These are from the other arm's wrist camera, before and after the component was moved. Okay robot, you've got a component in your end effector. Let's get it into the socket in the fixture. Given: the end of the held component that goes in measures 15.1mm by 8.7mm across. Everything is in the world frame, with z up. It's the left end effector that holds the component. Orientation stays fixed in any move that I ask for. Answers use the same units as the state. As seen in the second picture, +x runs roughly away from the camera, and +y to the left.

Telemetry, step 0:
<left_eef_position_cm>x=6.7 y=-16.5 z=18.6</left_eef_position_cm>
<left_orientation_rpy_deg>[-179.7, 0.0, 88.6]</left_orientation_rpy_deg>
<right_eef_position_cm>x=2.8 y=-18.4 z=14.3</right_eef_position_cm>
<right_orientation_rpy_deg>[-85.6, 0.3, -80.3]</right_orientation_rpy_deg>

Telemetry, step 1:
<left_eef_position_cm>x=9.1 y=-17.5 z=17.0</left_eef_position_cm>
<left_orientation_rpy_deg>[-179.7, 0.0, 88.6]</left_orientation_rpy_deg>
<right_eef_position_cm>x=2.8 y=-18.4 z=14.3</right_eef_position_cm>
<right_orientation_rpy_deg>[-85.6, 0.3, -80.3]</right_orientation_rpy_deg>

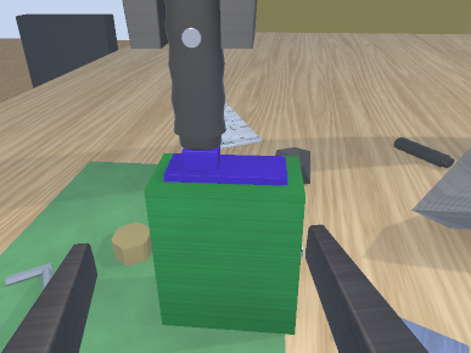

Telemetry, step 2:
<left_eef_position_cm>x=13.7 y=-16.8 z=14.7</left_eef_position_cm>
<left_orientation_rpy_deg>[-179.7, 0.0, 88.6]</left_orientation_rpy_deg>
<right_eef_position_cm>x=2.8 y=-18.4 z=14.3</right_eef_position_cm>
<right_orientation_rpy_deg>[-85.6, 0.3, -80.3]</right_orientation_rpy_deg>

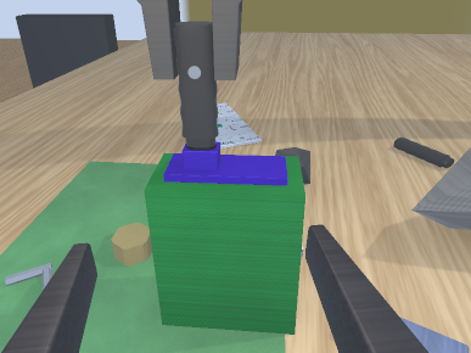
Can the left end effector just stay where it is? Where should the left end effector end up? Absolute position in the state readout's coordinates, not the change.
x=13.7 y=-16.8 z=14.7

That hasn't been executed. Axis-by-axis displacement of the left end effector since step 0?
x=7.0 y=-0.3 z=-3.9
